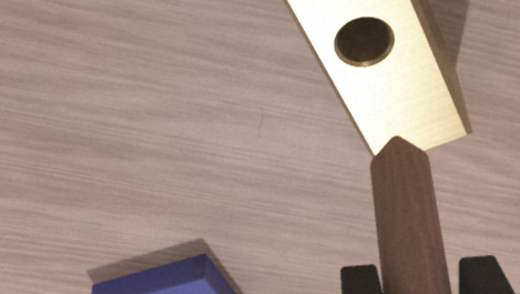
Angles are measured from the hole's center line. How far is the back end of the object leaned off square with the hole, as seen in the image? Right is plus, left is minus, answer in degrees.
-2°
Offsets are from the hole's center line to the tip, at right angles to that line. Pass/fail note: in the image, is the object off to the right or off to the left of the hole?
Off to the right
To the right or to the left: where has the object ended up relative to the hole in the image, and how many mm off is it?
To the right, 3.6 mm
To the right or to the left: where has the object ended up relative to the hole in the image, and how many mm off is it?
To the right, 3.6 mm
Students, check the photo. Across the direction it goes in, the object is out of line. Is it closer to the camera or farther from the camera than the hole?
Farther
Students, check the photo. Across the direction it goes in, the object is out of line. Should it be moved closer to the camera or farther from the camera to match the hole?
Closer
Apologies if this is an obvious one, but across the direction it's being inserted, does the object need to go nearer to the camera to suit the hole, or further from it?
nearer
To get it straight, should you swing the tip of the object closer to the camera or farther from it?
farther
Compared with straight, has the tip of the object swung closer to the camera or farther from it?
closer
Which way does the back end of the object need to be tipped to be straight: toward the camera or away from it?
The back end needs to be tipped toward the camera.
